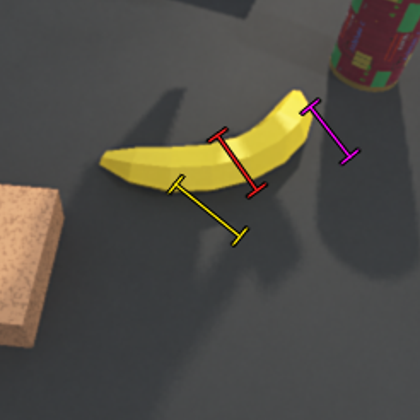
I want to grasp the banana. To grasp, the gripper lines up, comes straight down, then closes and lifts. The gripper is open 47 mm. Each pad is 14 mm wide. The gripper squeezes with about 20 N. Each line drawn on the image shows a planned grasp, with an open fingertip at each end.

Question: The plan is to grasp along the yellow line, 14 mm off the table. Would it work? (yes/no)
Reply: no
